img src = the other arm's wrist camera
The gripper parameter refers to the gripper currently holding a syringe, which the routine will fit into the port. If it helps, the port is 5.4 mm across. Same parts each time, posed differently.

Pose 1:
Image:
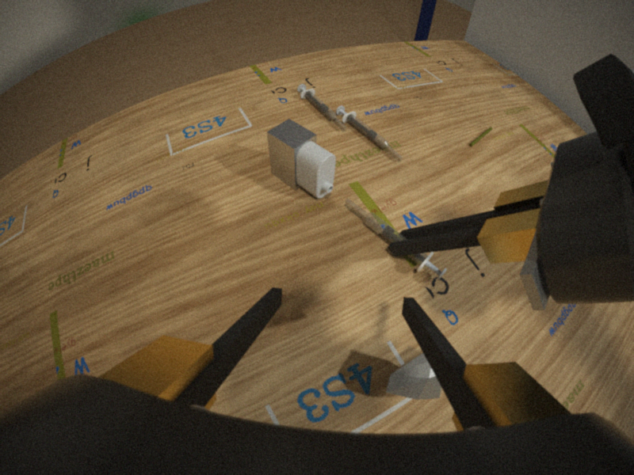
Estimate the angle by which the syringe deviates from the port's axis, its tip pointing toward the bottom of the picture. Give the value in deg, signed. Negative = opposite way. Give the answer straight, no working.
-2
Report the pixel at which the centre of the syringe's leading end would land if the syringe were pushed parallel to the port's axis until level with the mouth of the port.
(333, 190)

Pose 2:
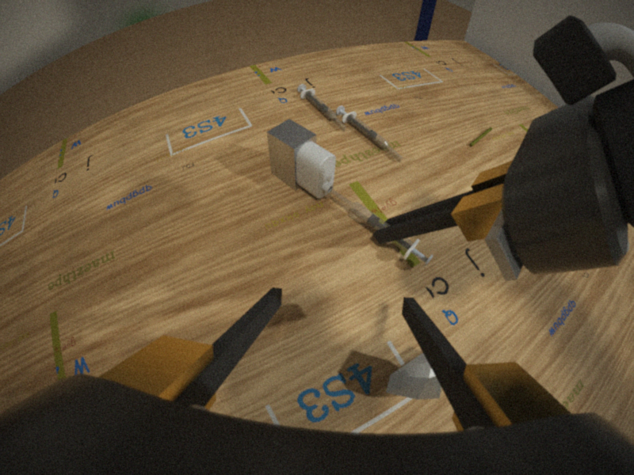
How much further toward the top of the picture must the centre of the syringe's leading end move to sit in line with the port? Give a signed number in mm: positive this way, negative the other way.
0.5
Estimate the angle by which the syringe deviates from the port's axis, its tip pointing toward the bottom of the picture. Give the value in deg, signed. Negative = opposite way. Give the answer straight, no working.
0
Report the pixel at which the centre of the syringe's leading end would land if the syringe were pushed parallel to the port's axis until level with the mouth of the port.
(331, 190)

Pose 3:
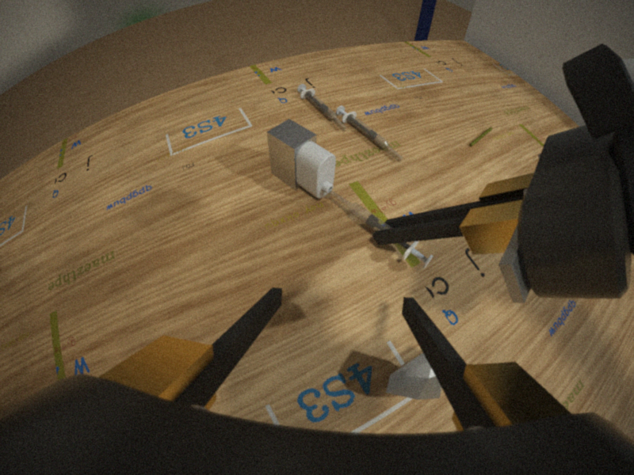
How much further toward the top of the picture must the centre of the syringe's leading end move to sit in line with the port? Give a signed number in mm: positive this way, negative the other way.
1.6
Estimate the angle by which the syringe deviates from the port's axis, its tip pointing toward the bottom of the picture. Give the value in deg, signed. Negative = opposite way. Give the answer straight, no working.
1
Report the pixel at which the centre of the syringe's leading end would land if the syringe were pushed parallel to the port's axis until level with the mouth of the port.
(330, 191)

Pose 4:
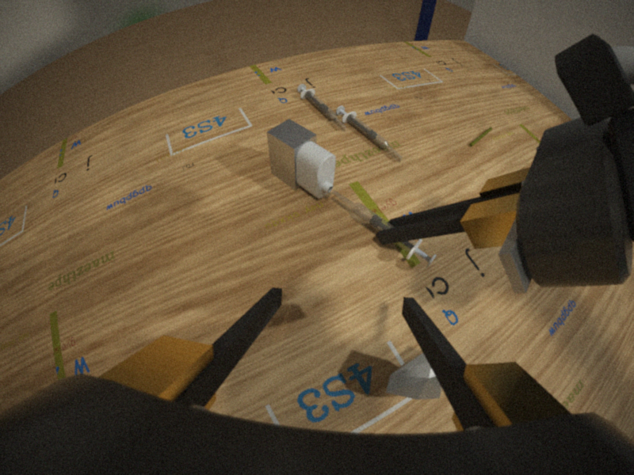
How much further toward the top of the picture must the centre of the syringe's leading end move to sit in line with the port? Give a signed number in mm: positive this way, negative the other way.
0.4
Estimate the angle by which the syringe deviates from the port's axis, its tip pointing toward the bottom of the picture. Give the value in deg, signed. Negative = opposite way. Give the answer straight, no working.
1
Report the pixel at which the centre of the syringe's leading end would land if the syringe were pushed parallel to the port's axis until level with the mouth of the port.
(331, 190)

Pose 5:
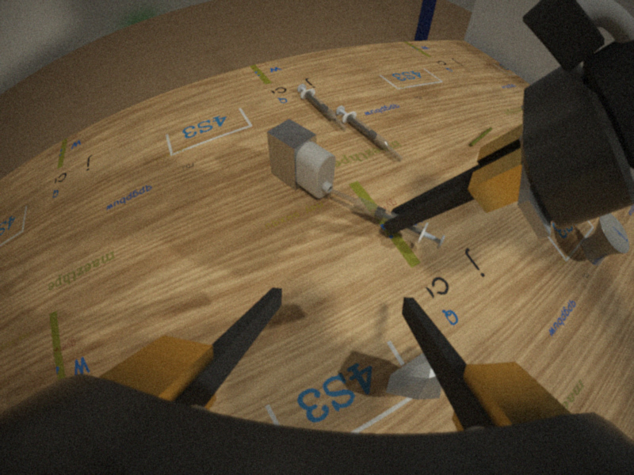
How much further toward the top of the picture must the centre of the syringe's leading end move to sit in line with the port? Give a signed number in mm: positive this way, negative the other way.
0.3
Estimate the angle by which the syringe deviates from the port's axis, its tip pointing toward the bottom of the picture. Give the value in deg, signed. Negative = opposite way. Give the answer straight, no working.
10
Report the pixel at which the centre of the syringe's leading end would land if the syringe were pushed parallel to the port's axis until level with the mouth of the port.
(330, 189)

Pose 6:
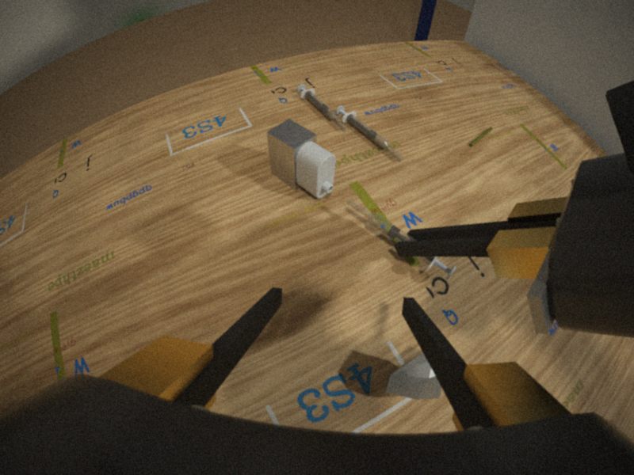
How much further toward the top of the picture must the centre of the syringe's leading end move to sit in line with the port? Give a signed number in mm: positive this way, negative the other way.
-0.4
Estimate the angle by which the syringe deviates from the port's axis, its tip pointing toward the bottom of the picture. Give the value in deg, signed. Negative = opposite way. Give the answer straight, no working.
2
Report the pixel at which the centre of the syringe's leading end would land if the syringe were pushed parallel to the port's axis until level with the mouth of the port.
(330, 188)

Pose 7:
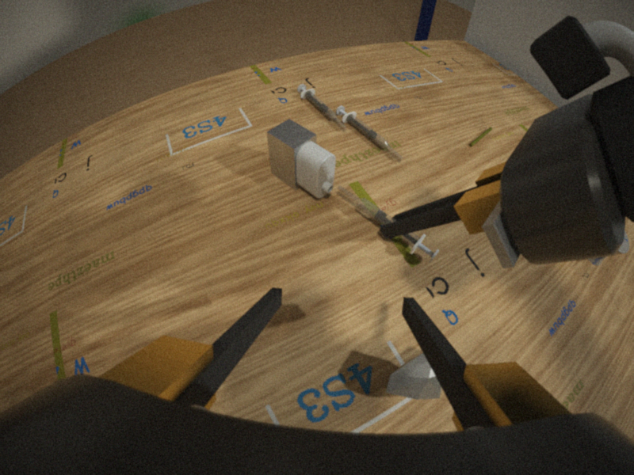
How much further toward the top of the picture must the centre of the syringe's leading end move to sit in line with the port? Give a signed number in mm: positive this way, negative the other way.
-5.3
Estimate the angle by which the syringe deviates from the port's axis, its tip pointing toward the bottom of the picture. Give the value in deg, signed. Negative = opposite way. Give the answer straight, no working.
0
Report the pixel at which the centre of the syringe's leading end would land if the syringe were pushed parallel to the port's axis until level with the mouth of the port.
(337, 186)

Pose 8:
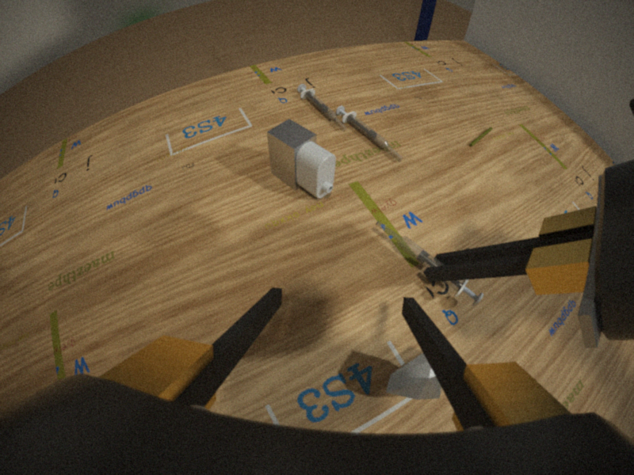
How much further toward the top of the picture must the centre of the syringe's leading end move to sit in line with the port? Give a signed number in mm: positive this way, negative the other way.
0.0
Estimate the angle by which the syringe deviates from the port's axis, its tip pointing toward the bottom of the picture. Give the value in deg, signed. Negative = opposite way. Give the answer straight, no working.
0
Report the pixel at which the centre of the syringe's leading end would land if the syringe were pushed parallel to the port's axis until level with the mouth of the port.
(330, 189)
